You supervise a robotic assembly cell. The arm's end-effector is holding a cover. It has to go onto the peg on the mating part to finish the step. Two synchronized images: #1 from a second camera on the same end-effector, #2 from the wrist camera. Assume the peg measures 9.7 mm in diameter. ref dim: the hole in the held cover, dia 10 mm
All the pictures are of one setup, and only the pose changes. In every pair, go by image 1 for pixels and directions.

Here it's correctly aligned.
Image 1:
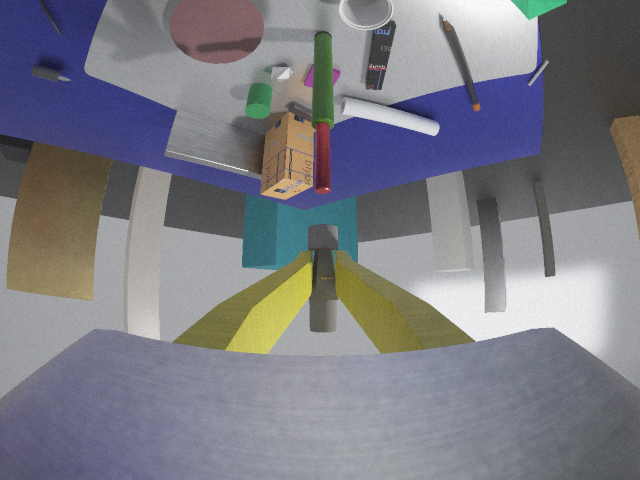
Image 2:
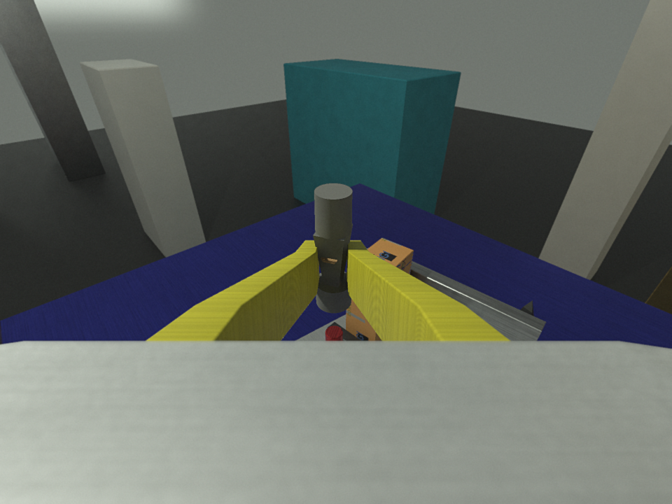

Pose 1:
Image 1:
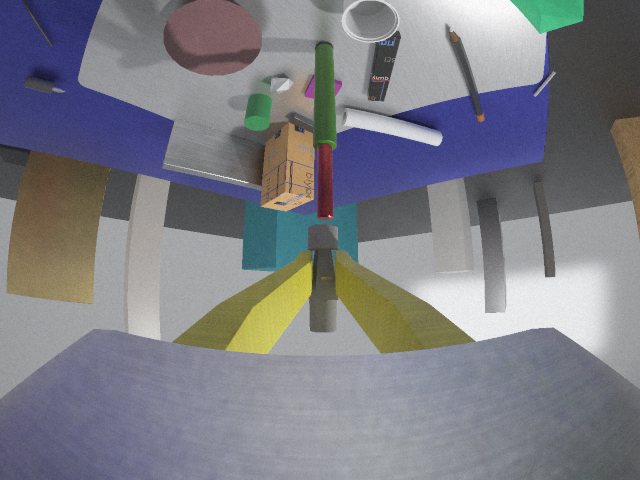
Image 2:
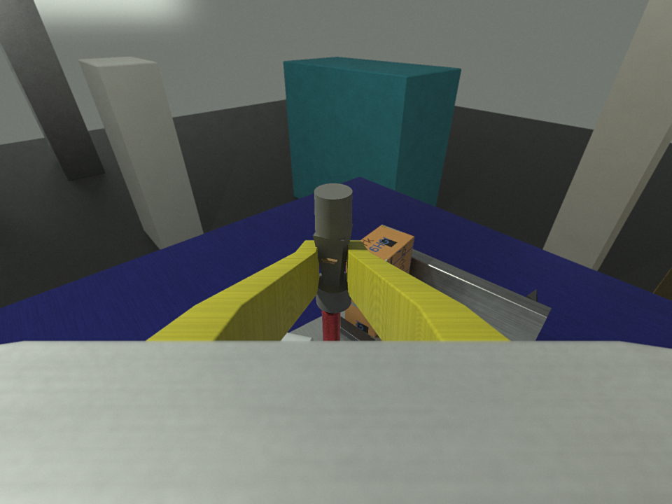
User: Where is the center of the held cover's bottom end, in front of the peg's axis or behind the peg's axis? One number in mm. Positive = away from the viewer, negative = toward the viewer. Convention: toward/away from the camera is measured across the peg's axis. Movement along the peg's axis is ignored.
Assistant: -1

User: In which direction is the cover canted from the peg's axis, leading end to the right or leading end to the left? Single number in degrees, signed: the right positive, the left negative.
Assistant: 0

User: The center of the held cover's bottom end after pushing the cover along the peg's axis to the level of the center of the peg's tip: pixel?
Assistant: (322, 218)

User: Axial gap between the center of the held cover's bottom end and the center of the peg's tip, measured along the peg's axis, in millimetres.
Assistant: 6 mm

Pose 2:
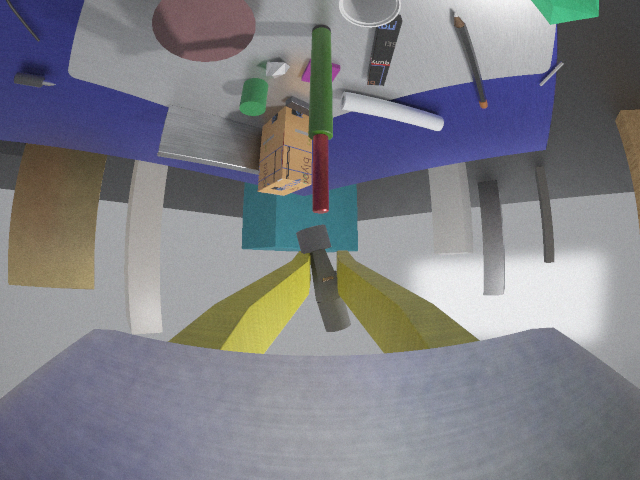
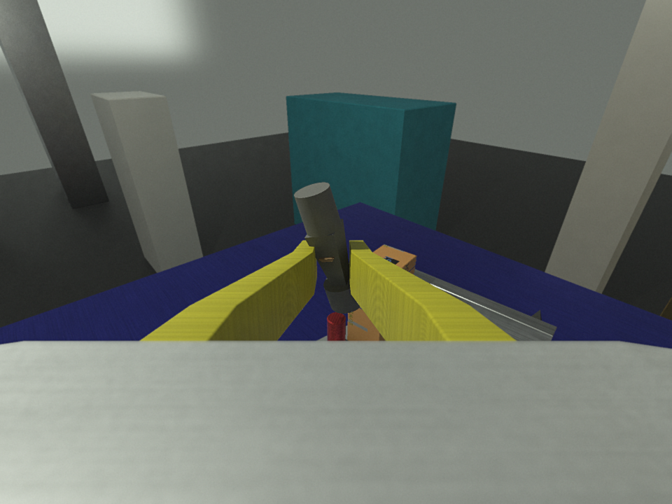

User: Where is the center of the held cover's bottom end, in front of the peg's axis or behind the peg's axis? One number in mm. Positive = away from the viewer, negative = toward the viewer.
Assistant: 0

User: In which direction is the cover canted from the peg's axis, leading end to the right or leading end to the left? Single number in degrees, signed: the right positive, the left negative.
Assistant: -15

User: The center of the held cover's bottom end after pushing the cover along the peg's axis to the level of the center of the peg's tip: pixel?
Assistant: (310, 212)

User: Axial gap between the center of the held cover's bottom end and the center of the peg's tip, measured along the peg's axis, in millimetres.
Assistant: 10 mm

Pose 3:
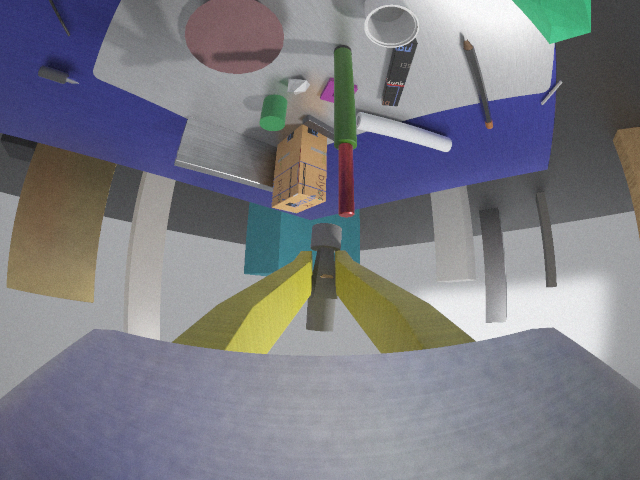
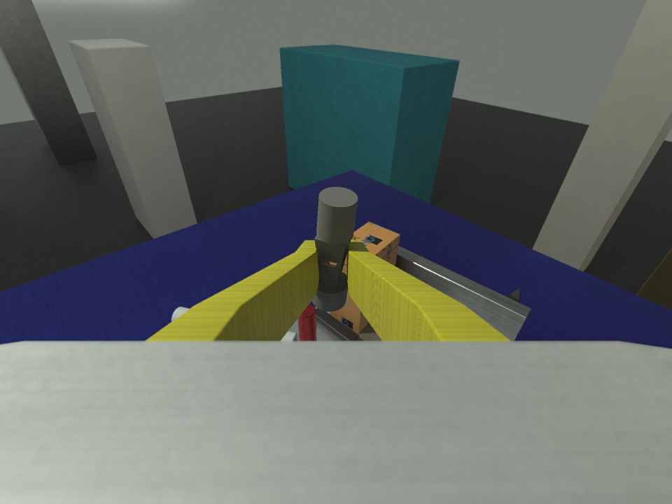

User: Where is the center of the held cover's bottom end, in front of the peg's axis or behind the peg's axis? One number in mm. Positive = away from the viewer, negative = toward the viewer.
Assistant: 0

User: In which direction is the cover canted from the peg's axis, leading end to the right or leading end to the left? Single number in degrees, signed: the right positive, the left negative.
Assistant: 3

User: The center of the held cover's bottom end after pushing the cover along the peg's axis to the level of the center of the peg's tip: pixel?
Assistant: (327, 215)

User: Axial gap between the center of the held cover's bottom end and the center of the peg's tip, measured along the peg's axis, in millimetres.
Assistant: 8 mm

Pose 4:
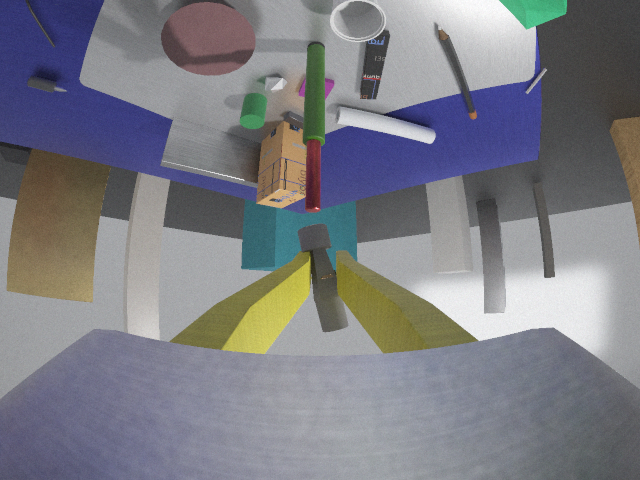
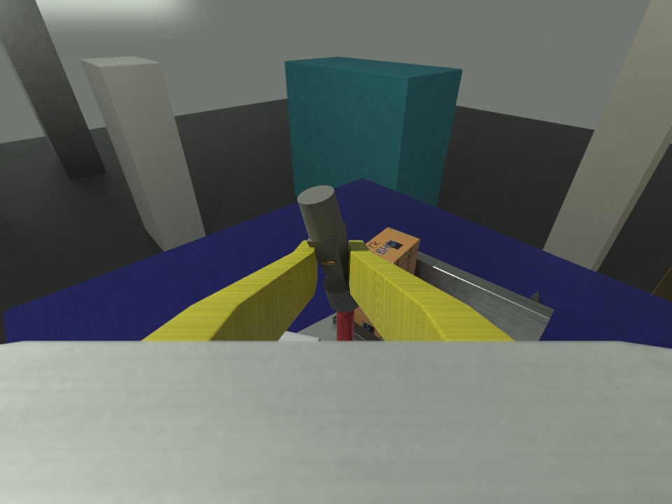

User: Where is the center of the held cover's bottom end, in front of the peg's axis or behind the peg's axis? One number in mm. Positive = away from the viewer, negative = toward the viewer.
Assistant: -4

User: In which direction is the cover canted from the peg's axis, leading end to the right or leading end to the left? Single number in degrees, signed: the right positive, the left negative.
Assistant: -13

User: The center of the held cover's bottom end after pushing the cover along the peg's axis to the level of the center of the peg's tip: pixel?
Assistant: (312, 208)

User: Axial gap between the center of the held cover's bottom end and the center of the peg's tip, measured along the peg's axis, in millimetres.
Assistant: 12 mm

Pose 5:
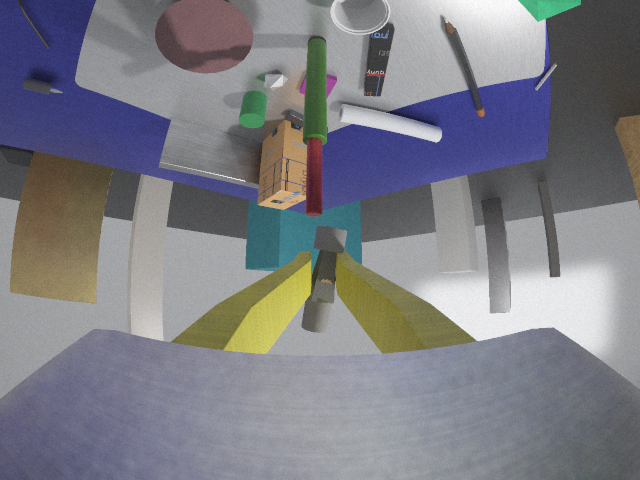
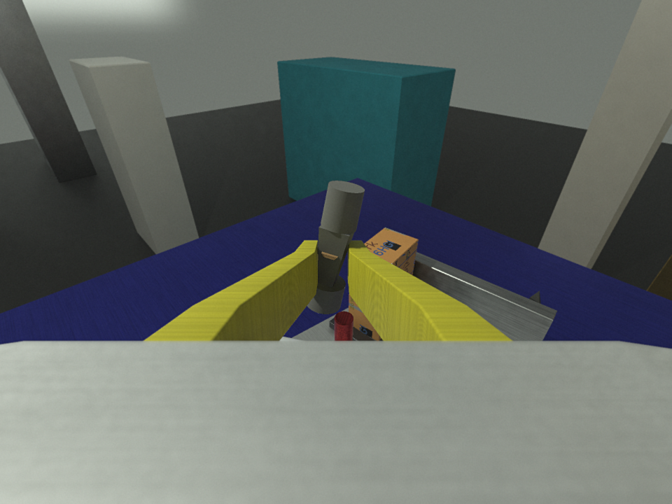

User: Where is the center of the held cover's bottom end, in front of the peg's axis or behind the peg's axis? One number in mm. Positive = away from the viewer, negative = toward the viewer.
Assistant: 2

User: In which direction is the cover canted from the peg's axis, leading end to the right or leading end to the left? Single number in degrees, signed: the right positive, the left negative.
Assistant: 10

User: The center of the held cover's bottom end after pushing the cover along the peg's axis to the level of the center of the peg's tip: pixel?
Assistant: (332, 215)

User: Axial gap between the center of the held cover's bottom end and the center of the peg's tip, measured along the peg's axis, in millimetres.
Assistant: 8 mm
